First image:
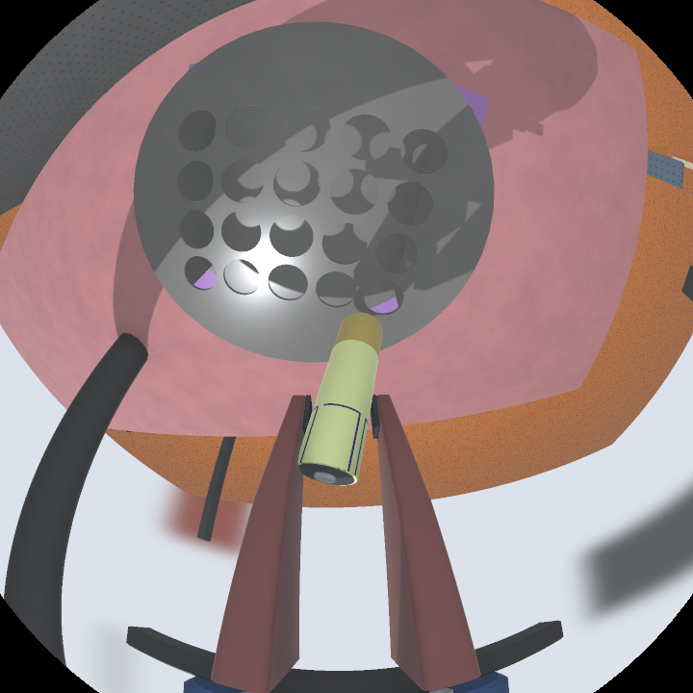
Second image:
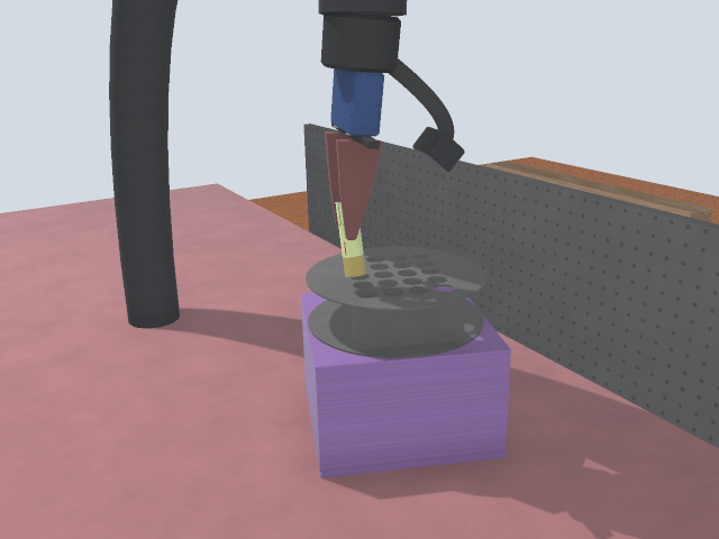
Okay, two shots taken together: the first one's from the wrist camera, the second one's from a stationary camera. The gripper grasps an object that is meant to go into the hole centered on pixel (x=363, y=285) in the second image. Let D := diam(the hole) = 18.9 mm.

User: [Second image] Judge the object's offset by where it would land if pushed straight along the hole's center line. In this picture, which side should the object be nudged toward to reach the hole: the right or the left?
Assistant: It should be nudged toward the right.
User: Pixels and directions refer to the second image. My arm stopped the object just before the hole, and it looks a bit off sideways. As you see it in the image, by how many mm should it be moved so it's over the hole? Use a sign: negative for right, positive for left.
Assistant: -6.6 mm
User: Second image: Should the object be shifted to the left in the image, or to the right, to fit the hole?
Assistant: It should be shifted to the right.
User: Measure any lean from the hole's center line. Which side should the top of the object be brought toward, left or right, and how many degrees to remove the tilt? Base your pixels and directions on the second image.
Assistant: Right, 6°
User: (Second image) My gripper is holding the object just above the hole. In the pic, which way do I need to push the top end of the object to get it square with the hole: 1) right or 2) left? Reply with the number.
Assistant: 1
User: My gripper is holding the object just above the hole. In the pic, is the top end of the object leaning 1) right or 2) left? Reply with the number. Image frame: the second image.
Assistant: 2
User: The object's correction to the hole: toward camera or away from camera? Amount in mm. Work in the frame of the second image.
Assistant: Away from camera, 14.3 mm.
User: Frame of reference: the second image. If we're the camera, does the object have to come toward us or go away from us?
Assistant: away from us
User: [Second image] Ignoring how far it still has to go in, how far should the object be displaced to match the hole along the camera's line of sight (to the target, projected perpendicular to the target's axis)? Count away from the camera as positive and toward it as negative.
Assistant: +14.3 mm
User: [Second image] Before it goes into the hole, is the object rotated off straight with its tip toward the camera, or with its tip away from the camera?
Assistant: It's rotated with its tip toward the camera.
